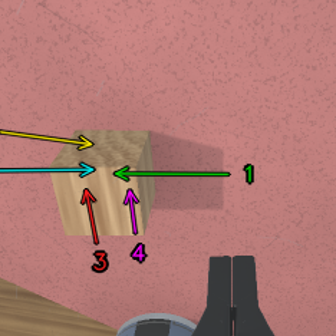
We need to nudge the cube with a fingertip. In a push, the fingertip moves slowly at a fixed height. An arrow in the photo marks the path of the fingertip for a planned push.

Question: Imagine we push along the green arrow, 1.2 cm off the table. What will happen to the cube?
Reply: It slides along with almost no turn.
